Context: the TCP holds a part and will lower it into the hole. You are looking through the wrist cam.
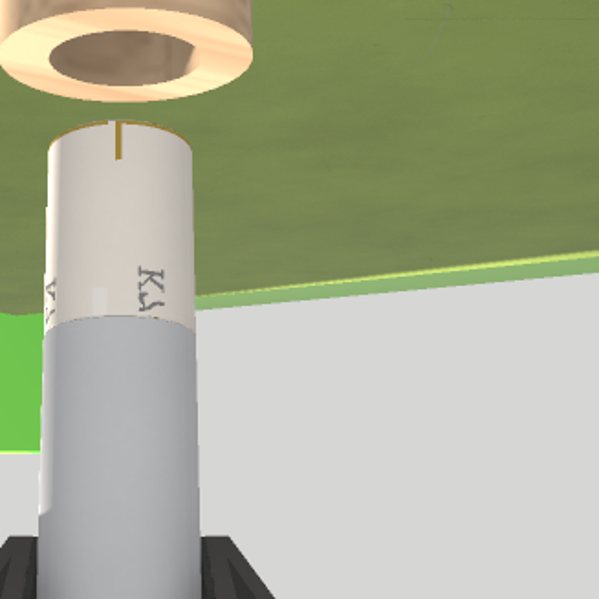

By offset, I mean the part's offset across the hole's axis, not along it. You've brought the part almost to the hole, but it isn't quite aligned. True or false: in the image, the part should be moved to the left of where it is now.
False
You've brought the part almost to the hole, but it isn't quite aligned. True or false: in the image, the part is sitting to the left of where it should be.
True
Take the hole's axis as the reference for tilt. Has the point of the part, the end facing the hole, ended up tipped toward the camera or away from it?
Away from it
